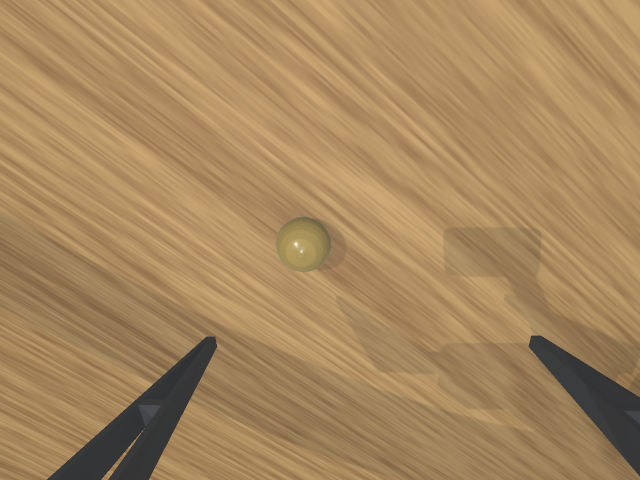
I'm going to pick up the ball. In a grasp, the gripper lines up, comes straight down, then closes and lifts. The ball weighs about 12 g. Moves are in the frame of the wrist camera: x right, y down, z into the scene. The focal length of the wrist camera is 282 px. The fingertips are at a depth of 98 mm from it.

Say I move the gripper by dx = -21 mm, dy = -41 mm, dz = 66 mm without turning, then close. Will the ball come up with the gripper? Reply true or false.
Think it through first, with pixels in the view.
Open fingertips: (221, 232) and (407, 227)
Their height above the table: 22 mm
Way in: clear.
The fingers overlap it by 9 mm from their tips.
They meet a corner or a slope.
That's too steep for friction to hold.
Answer: false
